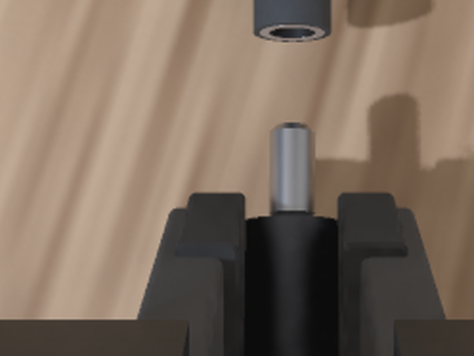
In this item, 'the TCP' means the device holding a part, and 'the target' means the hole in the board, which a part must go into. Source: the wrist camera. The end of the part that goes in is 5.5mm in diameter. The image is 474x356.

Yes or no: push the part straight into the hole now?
Yes. It's lined up and straight, so guide it straight in.
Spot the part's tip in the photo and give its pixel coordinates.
(292, 125)
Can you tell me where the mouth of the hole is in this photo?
(292, 32)
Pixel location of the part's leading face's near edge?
(292, 122)
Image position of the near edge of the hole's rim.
(292, 26)
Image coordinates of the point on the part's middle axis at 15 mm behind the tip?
(291, 256)
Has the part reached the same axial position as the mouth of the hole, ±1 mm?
no
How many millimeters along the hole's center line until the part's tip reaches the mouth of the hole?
11 mm
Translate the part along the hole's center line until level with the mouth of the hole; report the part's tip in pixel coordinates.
(292, 32)
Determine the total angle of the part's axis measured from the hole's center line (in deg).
0
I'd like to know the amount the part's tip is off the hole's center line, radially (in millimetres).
0
